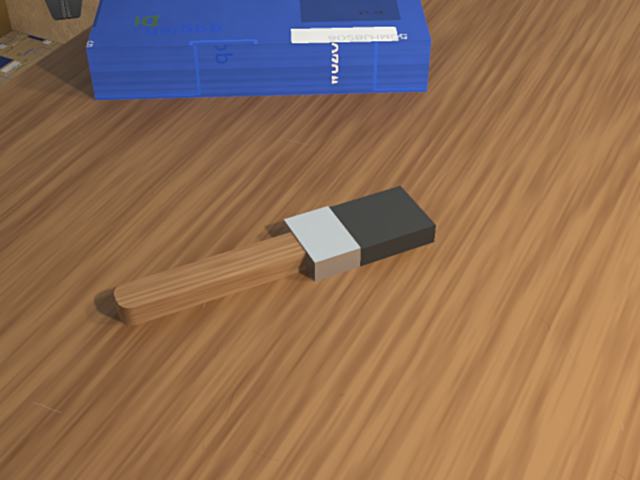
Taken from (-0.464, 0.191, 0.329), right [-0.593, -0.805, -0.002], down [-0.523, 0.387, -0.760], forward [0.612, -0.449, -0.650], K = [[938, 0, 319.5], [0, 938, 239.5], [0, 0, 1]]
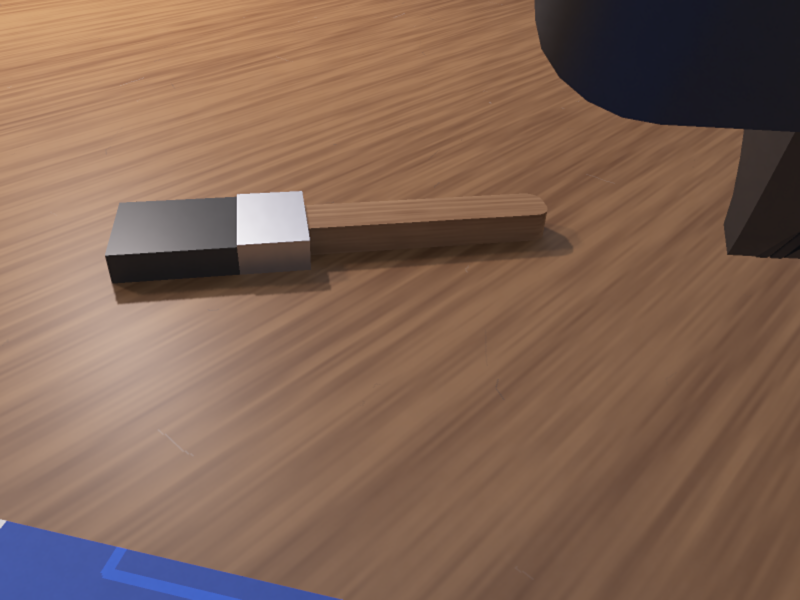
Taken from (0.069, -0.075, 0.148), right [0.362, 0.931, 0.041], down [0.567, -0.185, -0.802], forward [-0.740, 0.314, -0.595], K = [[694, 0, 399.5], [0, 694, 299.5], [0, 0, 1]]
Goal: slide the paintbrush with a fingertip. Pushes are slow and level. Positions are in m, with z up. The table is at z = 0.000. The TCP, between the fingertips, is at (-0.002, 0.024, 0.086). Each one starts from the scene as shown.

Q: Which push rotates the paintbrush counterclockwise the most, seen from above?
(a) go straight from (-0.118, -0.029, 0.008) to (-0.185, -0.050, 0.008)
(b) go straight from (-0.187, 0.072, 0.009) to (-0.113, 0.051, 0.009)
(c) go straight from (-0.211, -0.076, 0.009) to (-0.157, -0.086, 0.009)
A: (c)

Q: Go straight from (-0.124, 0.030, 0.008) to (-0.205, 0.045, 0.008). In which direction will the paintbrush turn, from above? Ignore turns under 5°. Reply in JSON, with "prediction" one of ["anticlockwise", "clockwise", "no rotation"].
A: {"prediction": "anticlockwise"}

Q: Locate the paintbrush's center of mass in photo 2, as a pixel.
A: (306, 229)

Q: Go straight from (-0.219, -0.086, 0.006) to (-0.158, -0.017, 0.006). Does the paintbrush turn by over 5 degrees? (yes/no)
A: yes

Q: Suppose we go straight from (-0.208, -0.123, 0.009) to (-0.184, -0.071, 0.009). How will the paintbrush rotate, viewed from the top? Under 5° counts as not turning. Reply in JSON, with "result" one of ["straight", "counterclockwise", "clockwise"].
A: {"result": "straight"}

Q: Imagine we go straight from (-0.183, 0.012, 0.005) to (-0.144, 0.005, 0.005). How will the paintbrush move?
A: It slides, and turns clockwise by about 25° (seen from above).

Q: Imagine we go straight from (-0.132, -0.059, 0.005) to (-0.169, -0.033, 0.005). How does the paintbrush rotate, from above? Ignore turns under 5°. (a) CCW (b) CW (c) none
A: b

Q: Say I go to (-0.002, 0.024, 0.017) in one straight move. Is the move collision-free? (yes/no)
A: yes

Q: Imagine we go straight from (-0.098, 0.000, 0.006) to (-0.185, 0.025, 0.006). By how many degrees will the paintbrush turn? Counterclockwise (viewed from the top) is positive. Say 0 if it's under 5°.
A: 30

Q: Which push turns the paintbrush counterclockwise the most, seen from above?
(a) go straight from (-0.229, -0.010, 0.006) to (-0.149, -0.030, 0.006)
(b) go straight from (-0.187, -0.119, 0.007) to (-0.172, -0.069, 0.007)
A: (a)
